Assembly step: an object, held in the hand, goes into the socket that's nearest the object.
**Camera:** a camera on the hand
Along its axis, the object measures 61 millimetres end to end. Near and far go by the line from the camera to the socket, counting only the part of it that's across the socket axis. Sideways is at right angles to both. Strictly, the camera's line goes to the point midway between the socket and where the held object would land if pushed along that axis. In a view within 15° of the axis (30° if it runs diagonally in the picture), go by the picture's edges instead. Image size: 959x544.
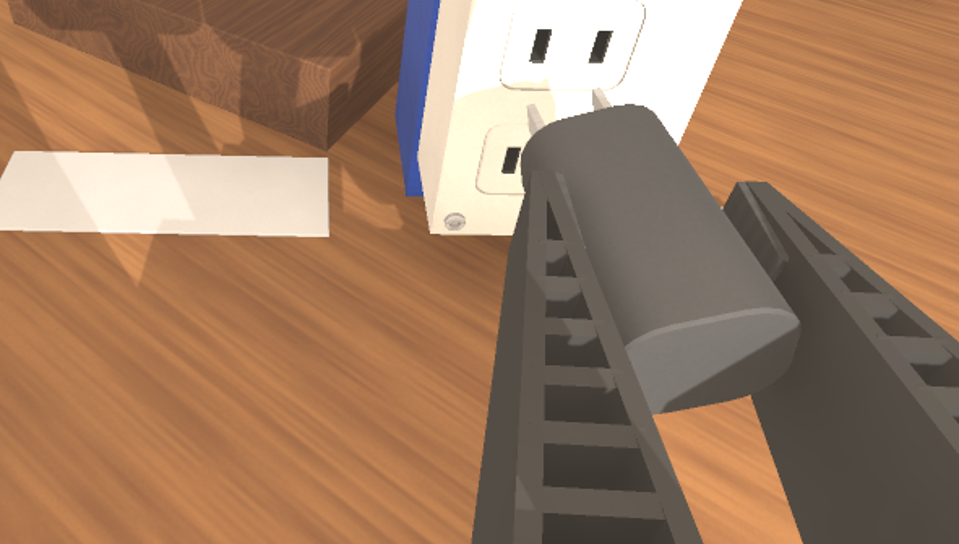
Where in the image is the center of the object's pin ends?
(563, 107)
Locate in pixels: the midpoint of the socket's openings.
(570, 46)
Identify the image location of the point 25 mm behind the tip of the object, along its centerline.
(608, 191)
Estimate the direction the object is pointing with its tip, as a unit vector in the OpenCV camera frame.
[-0.07, -0.67, 0.74]
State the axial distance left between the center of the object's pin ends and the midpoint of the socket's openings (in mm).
17.1
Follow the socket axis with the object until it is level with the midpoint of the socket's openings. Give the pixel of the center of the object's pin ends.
(543, 61)
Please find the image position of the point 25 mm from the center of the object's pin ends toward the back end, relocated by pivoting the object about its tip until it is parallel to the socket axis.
(599, 192)
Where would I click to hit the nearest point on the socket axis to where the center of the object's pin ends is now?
(593, 92)
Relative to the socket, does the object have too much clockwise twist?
No.
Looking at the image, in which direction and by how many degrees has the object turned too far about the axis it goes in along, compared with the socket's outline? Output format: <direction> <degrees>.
counterclockwise 16
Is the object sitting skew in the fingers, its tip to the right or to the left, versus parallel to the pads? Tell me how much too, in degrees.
6° left
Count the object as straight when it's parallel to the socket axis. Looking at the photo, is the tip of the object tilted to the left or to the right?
To the left.
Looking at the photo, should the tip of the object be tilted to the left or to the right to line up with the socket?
To the right.
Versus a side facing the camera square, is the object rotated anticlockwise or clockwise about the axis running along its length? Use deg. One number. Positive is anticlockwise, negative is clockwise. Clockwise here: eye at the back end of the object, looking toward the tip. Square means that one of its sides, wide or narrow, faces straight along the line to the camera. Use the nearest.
-19
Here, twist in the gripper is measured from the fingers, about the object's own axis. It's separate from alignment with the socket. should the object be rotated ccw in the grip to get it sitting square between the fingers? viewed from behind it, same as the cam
no
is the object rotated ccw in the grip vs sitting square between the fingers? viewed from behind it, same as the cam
yes
